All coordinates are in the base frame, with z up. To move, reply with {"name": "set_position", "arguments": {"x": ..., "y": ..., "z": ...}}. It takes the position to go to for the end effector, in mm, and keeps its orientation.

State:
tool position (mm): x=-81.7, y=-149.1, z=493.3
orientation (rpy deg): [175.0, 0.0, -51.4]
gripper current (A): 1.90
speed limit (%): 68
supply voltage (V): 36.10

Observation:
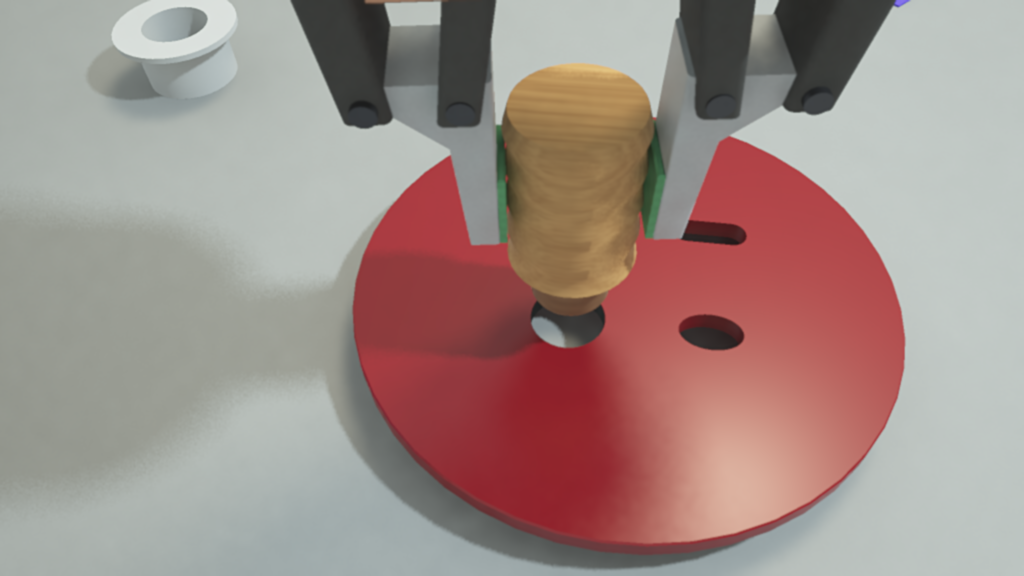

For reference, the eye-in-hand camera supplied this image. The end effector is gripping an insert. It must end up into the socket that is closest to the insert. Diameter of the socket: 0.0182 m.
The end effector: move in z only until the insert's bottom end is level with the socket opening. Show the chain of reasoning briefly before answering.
Now at x=-81.7, y=-149.1, z=493.3
Move by x=0.0, y=0.0, z=-11.6
x: -81.7 + 0.0 = -81.7
y: -149.1 + 0.0 = -149.1
z: 493.3 - 11.6 = 481.7
Answer: {"name": "set_position", "arguments": {"x": -81.7, "y": -149.1, "z": 481.7}}
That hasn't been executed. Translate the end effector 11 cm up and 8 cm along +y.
{"name": "set_position", "arguments": {"x": -81.7, "y": -69.1, "z": 603.3}}
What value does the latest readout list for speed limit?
68%
